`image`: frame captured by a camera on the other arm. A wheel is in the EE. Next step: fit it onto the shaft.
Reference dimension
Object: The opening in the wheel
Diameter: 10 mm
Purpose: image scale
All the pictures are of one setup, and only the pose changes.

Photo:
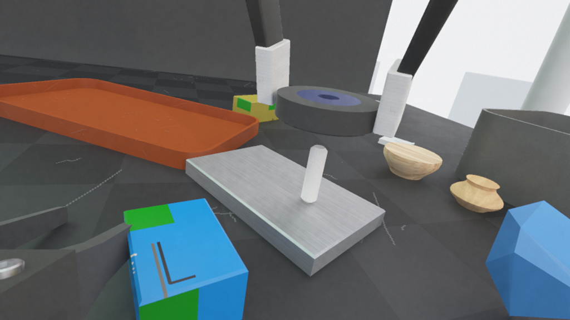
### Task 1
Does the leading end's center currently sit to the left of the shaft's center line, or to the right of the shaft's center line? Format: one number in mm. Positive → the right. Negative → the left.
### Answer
0
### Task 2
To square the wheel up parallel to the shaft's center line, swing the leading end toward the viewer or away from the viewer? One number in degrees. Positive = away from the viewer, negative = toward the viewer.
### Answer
-2
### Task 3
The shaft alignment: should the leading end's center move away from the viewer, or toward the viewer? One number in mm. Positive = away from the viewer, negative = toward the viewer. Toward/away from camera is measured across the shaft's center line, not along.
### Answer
-4
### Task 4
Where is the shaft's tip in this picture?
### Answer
[319, 146]

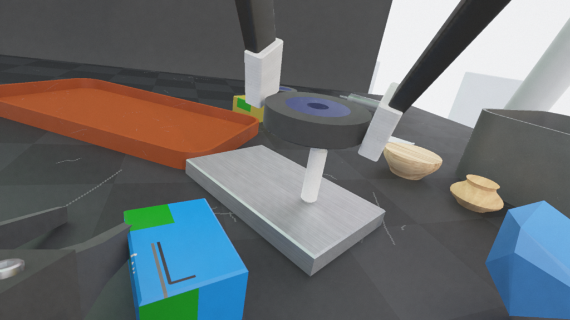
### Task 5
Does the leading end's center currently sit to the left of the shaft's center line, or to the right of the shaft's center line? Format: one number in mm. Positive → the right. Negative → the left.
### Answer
-4
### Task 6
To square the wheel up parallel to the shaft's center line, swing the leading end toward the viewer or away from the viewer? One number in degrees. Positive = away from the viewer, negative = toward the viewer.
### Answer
-4
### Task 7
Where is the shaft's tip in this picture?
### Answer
[319, 146]
